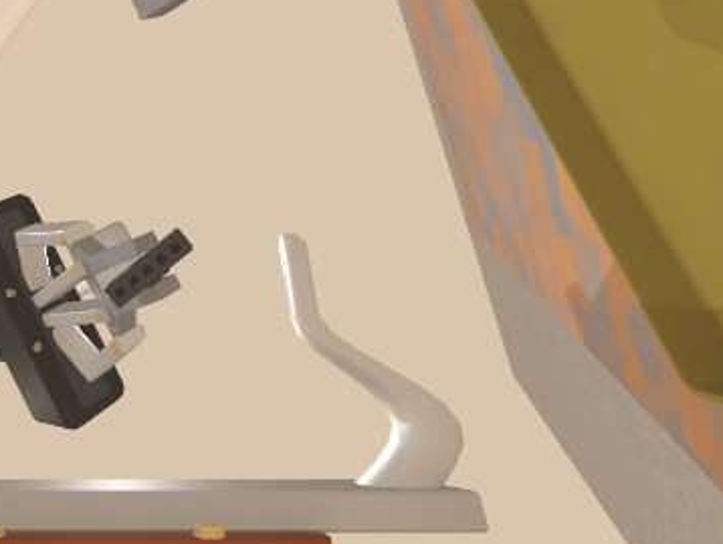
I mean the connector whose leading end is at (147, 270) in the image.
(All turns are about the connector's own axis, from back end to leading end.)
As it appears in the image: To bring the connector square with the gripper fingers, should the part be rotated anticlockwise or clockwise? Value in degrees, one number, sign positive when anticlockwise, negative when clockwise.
-13
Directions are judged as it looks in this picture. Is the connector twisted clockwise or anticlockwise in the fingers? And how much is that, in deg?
13 degrees anticlockwise
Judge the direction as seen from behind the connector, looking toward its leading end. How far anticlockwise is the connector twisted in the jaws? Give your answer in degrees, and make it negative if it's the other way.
-13
